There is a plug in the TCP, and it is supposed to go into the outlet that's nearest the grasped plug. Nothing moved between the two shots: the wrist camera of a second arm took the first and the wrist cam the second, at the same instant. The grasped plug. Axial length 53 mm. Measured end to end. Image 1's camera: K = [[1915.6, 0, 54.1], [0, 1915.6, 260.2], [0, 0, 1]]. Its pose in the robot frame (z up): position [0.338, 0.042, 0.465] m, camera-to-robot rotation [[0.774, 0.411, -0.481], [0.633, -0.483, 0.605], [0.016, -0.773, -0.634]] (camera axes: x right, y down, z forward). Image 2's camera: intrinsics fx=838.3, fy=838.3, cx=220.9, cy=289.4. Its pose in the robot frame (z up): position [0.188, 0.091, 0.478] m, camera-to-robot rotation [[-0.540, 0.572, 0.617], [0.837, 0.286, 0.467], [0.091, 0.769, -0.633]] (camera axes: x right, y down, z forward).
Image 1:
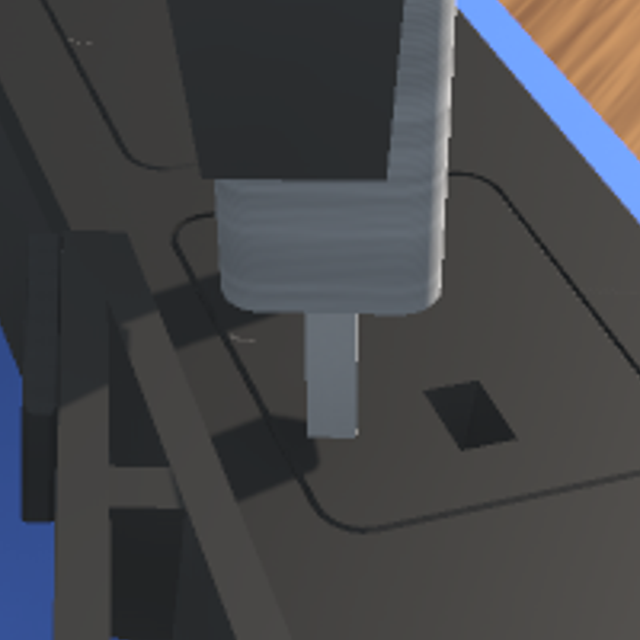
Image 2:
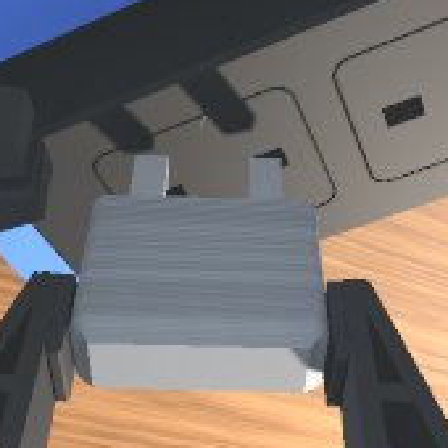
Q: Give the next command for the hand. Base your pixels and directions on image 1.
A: Tilt the plug's tail end 5 deg right and 7 deg away from the camera, pivoting on its tip. Twist it 24 deg counterclockwise, as seen from its tail end. Shift the plug 7.1 mm right and 3.1 mm away from the camera. Then guide it straight in.
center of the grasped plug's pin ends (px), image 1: (336, 318)
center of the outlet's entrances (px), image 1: (415, 332)
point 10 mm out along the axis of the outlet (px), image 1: (431, 246)
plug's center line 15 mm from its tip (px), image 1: (336, 194)
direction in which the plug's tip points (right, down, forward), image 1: [0.10, 0.71, 0.70]
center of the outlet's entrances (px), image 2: (218, 180)
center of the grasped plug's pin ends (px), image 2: (208, 163)
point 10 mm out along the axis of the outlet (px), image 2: (222, 215)
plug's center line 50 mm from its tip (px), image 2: (199, 354)
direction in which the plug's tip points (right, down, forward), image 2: [0.02, -0.70, 0.72]
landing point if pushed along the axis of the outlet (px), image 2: (206, 154)
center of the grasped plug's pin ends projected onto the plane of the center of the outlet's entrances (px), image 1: (332, 341)
